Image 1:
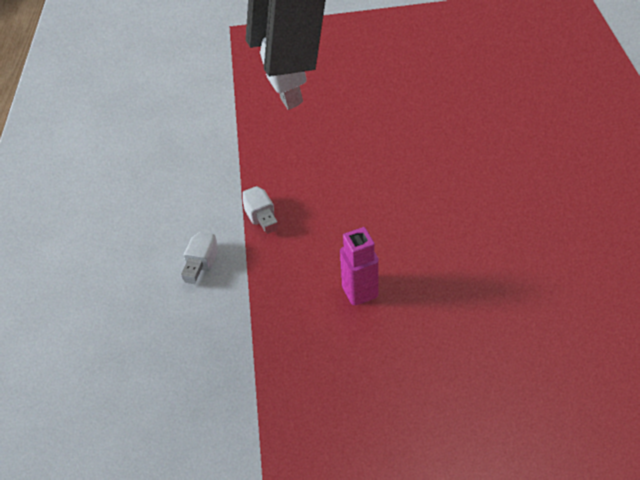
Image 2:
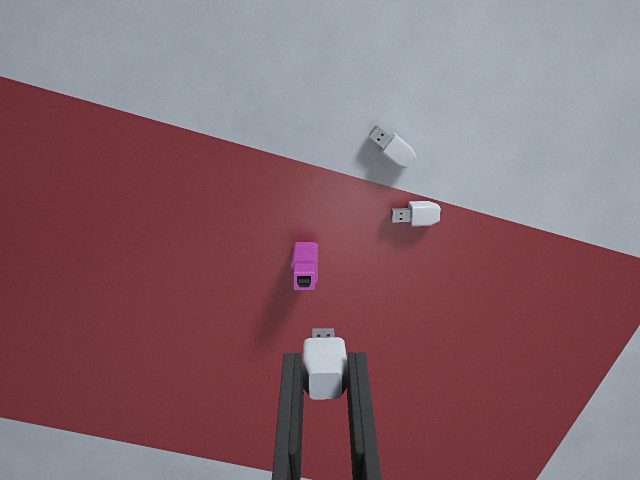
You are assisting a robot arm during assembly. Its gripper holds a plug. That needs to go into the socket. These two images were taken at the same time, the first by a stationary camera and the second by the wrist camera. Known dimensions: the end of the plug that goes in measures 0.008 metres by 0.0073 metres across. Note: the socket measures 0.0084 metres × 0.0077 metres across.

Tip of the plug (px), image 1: (292, 101)
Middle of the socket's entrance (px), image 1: (358, 238)
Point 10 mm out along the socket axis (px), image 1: (358, 225)
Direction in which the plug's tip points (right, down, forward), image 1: [0.17, 0.60, 0.78]
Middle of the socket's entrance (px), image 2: (304, 281)
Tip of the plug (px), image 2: (323, 337)
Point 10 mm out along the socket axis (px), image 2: (303, 289)
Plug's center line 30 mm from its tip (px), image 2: (325, 385)
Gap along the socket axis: 89 mm
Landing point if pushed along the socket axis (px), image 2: (321, 246)
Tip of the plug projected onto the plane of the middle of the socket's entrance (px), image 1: (308, 239)

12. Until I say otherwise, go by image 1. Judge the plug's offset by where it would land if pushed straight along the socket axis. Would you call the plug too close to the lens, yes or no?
No

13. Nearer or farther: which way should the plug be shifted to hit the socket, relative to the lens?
Nearer

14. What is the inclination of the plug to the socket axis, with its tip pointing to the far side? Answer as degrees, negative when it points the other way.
1.6

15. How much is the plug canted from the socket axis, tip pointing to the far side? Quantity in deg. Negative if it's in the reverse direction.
1.6

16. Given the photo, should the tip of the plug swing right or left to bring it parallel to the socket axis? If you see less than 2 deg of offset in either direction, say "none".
Left

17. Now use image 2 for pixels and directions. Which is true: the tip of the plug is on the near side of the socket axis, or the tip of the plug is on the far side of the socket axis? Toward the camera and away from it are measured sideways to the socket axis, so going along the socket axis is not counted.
Near side

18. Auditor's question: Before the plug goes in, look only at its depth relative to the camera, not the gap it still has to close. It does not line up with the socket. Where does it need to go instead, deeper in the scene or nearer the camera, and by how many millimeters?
Deeper in the scene, 23 mm
